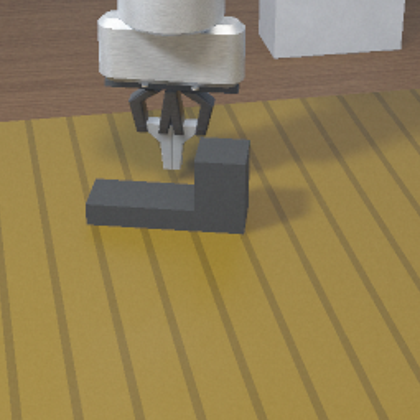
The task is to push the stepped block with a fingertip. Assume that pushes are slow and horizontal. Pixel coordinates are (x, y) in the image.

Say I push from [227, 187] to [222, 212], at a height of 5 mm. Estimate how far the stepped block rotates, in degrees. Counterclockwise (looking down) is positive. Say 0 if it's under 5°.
-17
